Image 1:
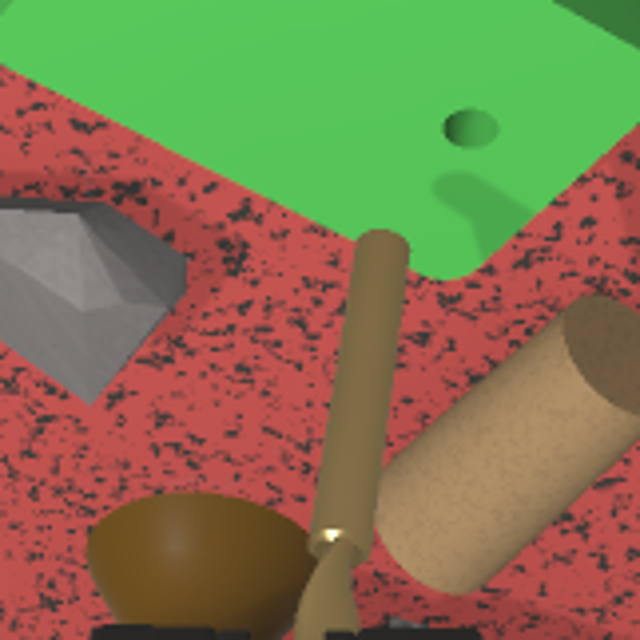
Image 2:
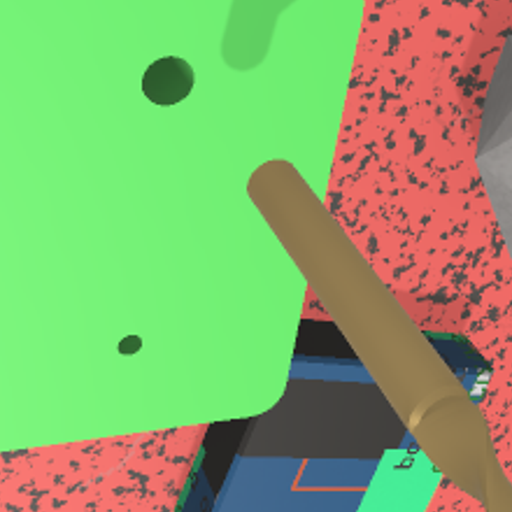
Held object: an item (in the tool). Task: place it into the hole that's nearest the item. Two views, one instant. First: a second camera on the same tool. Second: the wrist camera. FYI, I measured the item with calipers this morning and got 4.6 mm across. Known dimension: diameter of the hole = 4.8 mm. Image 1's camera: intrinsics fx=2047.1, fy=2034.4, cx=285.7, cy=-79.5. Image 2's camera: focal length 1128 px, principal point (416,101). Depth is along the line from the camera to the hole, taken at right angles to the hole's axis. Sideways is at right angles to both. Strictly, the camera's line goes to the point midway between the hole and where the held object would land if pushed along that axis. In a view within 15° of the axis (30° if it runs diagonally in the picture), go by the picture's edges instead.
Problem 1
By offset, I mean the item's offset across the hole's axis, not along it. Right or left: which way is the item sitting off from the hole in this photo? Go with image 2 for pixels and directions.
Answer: right
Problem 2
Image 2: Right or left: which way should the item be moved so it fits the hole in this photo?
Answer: left
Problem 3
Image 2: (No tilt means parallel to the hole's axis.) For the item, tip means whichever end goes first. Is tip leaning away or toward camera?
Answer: toward
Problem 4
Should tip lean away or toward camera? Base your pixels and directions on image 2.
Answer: away
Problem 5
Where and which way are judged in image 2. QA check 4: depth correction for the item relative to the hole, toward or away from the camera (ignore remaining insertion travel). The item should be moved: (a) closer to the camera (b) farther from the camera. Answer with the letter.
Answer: a
